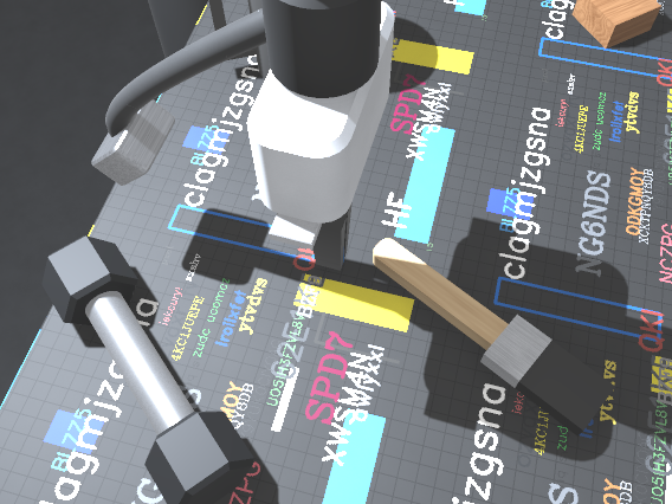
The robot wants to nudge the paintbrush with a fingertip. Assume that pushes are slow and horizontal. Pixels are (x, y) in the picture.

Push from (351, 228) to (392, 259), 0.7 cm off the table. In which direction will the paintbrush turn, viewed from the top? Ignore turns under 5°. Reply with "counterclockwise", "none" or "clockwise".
none
